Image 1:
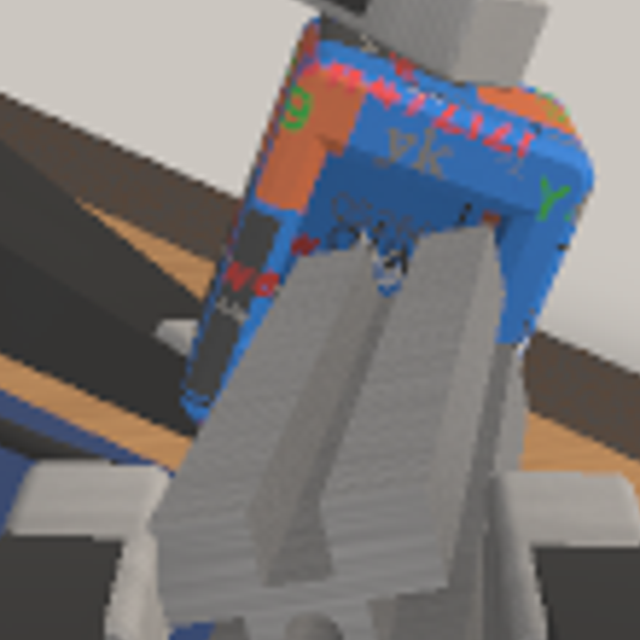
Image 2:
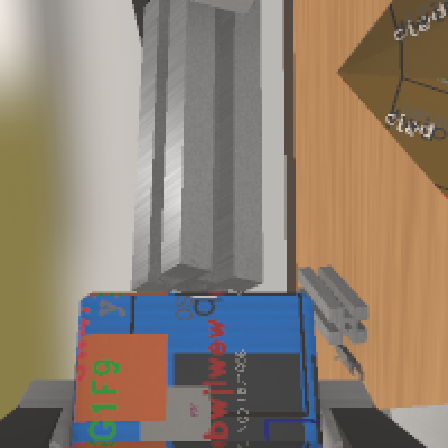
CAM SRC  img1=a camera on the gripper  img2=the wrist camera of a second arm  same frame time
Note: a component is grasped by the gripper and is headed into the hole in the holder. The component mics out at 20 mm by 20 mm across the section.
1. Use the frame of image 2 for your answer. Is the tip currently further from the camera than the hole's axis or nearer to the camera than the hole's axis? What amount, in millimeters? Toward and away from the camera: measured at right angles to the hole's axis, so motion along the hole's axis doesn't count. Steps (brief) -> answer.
Image 2: tip at (195, 287), hole at (189, 325)
Image 1: tip at (414, 333), hole at (384, 280)
Let g be the gap along the axis, d the offset away from image 2's camera, and s the offset to the right in image 2
s ≈ 1.4 mm
In image 2 it looks 8.0 mm out along the axis: 0.91 g - 0.41 d = 8.0
In image 1 it looks 2.6 mm across the axis (right is positive): 0.91 d - 0.41 s = 2.6
Solving: g = 10.4 mm, d = 3.5 mm
Answer: 3.5 mm further

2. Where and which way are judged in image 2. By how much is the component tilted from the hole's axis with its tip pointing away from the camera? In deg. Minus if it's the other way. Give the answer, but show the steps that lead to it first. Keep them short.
Tip at (195, 287)
50 mm back along its center line: (199, 80)
If it were straight, that would be at (195, 98)
The difference has a component of 19.5 px nearer to the camera
At about 2.91 px/mm, that's 19.5 / 2.91 = 6.7 mm
Its back end leans asin(6.7 / 50) = 8° that way, so its tip points further from the camera
Answer: +8

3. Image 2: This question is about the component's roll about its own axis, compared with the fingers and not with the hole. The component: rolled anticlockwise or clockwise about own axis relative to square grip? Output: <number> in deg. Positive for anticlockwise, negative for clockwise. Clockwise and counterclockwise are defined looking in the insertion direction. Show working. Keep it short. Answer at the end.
Across its tip, its midline runs from (154, 277) to (234, 295)
Square in the fingers, that would run from (149, 280) to (240, 292)
So it's rolled about 13° anticlockwise
Answer: +13

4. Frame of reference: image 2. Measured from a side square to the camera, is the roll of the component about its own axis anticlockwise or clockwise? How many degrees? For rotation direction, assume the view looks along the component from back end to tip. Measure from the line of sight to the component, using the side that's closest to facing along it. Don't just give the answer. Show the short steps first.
Across its tip, its midline runs from (154, 277) to (234, 295)
Square to the camera, that would run from (148, 286) to (243, 287)
So it's rolled about 32° anticlockwise
Answer: 32° anticlockwise

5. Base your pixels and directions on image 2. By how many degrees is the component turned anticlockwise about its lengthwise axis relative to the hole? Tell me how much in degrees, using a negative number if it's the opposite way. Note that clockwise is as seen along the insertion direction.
+33
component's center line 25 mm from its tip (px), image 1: (387, 414)
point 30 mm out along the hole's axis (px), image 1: (391, 377)
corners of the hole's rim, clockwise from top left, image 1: (326, 156), (513, 223), (441, 398), (258, 335)
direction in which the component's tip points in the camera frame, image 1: [0.13, -0.29, 0.95]
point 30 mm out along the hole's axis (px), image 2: (189, 198)
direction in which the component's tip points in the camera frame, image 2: [-0.02, 0.95, -0.31]
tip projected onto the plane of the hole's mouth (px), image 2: (195, 332)
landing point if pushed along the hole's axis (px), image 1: (410, 301)
